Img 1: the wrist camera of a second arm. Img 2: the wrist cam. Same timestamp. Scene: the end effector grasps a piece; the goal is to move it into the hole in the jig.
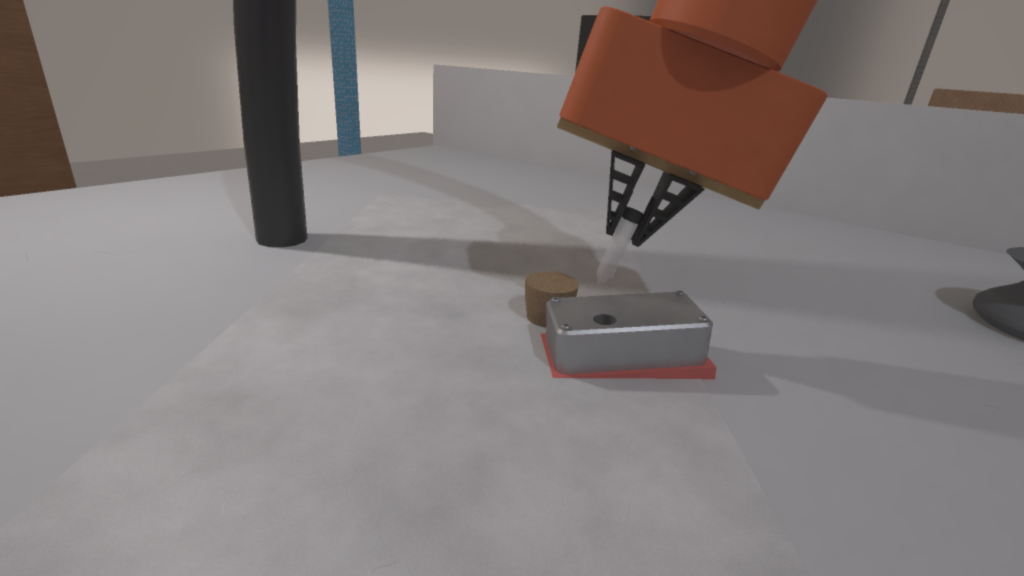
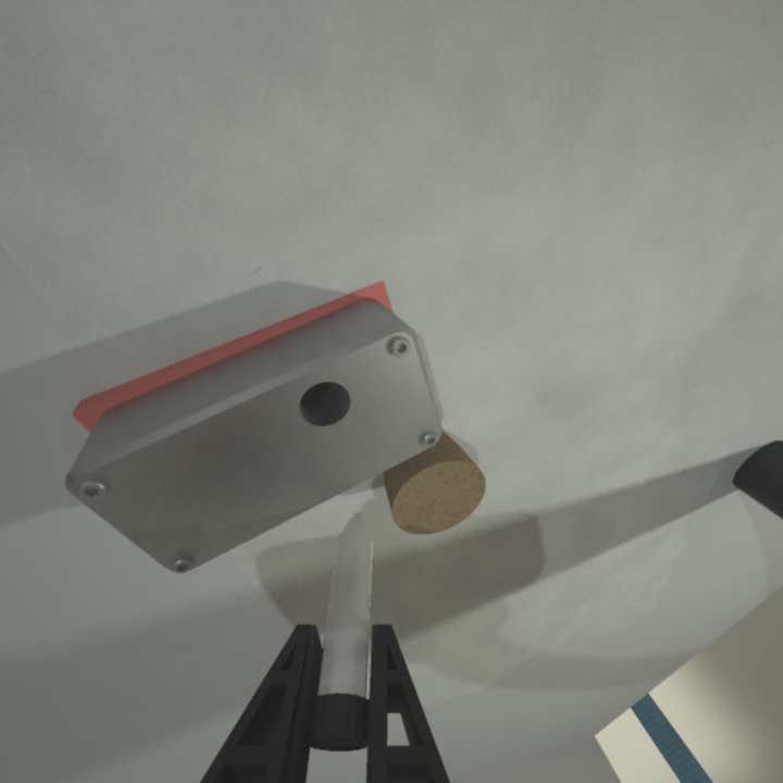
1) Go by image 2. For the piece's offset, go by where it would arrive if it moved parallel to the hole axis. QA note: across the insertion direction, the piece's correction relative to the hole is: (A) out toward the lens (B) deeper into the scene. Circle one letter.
A

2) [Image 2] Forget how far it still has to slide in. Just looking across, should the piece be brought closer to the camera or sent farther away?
closer

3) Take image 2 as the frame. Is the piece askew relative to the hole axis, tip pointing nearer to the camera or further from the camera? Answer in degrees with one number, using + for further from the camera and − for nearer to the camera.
-1

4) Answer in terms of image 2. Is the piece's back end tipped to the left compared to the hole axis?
Yes

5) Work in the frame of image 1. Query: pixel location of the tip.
[599, 285]

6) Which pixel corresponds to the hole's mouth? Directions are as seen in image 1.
[604, 319]

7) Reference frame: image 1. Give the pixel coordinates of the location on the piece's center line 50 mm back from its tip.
[634, 211]

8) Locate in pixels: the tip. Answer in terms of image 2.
[357, 515]

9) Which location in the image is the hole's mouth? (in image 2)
[325, 404]

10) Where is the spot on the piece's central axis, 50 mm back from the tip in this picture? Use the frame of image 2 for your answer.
[337, 740]

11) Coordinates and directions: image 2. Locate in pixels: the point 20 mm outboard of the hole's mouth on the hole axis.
[345, 452]

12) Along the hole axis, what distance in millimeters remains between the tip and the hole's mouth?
3 mm

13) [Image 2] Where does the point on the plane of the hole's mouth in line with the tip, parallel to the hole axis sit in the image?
[354, 507]

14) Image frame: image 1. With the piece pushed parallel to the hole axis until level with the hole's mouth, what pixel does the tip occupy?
[598, 290]
